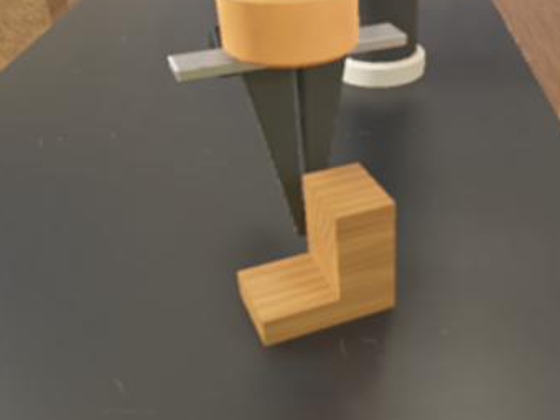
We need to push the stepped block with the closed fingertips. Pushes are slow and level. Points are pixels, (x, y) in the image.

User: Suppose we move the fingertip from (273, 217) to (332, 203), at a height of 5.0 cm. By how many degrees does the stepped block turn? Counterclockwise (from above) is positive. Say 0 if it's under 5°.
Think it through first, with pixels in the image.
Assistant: In the image, it goes mostly right.
The center of mass is at (334, 255). Projected to the push's height, it's at (333, 222).
The push's line passes above the center of mass.
Pushing right, above the center of mass, turns it clockwise.
Answer: -31
